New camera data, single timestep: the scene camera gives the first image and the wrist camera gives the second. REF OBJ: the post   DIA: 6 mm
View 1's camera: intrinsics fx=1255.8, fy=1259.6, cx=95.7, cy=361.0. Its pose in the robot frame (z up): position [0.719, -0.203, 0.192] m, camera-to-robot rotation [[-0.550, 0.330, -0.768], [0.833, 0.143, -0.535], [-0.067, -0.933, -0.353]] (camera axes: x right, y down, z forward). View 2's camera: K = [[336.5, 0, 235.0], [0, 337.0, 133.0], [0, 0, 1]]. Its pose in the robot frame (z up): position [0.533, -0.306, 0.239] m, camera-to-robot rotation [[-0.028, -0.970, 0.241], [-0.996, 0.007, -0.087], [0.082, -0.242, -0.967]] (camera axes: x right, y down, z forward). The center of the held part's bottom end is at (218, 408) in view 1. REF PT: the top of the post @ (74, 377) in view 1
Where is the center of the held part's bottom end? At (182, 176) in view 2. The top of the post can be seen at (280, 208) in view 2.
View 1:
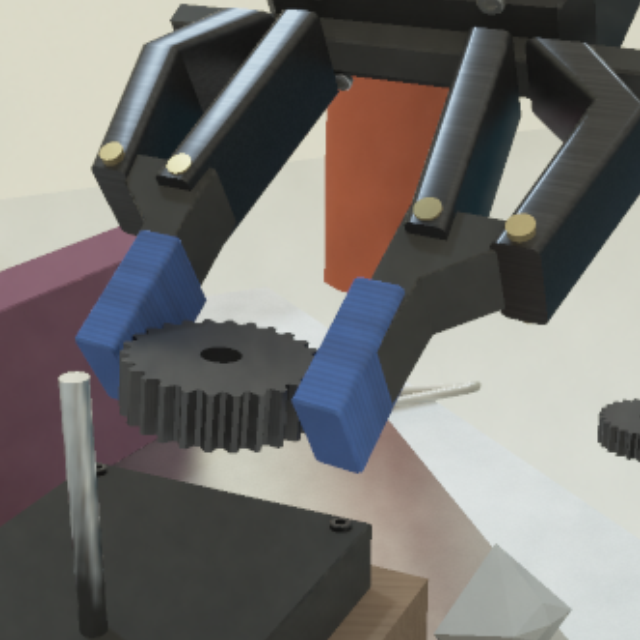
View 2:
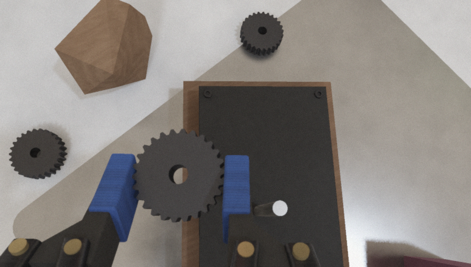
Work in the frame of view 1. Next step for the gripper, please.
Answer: Tilt the held part's rear end 5° left, pivoting on its leading end. Move the held part 25 mm left and 31 mm away from the camera. Then guide it straight on.
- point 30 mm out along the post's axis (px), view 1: (62, 225)
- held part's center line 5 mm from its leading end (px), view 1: (219, 381)
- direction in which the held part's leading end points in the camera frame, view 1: [-0.01, 0.92, 0.38]
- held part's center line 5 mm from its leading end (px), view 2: (180, 175)
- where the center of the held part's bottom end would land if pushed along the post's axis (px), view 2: (183, 178)
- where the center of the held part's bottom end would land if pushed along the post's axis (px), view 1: (219, 436)
